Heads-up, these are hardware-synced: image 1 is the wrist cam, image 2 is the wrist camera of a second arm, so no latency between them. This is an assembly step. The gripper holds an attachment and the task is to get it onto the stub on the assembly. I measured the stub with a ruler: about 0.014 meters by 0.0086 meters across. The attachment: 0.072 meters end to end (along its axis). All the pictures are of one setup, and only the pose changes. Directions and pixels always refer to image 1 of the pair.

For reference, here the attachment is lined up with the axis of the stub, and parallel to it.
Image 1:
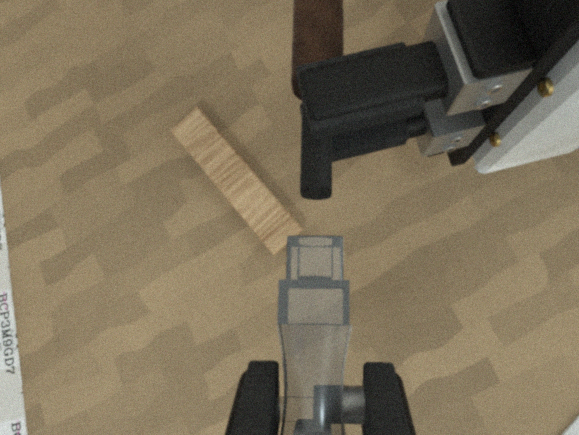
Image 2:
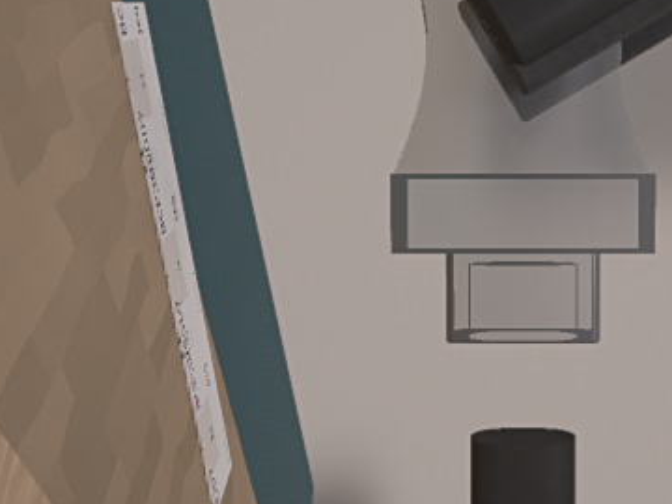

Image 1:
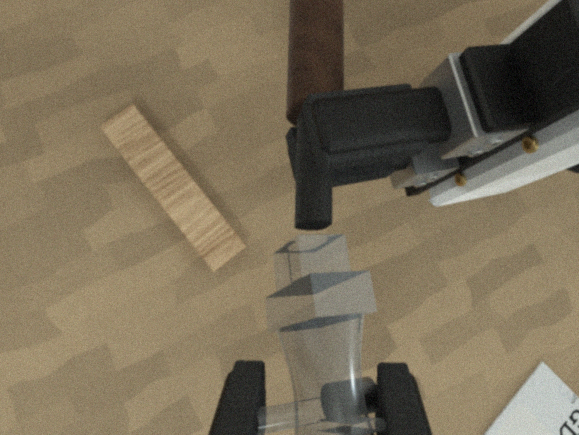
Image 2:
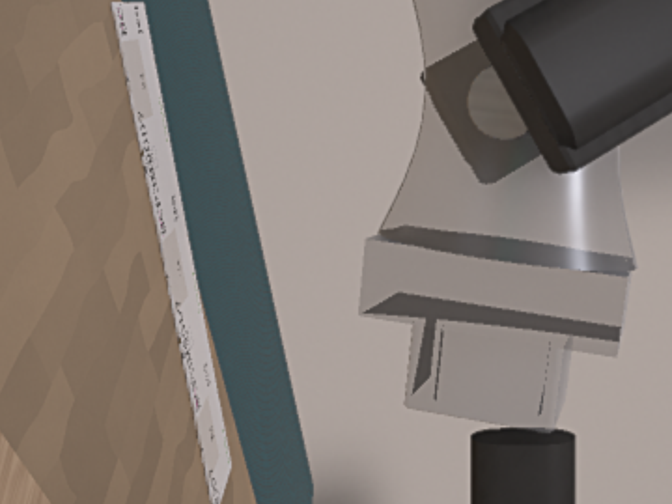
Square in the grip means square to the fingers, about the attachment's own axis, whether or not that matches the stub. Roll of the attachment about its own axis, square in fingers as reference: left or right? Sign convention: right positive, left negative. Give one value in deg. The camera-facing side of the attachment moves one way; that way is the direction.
25
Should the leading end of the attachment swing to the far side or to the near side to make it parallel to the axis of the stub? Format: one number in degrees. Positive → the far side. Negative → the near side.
-5
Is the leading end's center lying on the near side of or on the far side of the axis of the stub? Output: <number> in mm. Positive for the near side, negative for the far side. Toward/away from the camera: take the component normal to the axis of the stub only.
-4
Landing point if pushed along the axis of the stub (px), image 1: [307, 228]

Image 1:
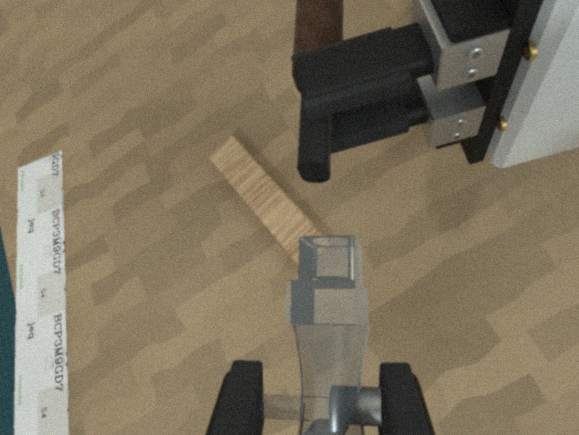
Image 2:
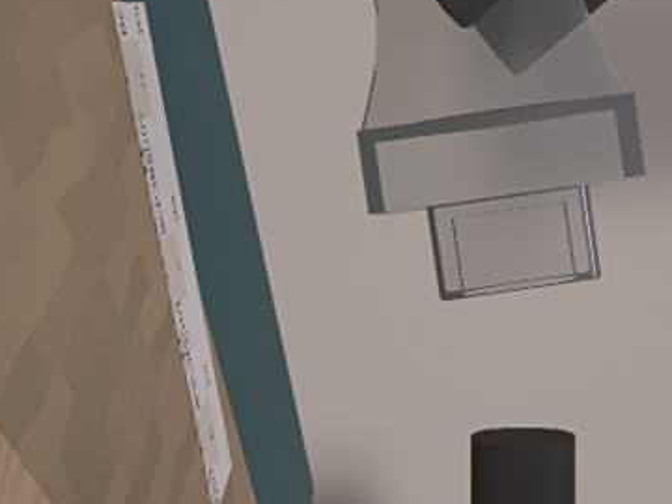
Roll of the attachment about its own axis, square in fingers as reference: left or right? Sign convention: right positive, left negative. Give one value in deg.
-11
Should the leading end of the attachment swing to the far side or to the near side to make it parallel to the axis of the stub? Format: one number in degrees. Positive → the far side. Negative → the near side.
8
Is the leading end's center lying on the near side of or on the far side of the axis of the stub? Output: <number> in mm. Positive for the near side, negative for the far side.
0
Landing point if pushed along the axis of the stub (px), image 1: [333, 172]

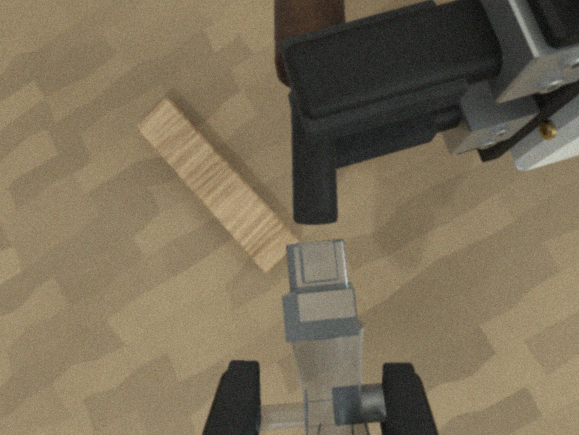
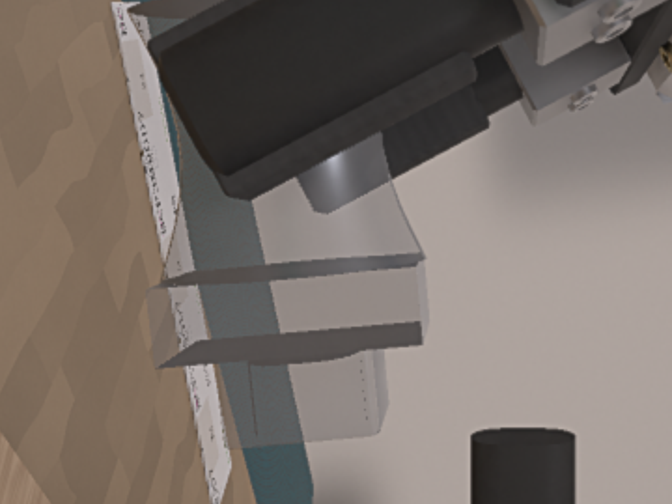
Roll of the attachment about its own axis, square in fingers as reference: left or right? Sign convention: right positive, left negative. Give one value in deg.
-3
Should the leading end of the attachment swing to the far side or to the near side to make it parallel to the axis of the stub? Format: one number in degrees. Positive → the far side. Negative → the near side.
4
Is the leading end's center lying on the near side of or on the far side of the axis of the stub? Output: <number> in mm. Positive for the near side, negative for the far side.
-28
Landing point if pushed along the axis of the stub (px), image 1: [316, 237]
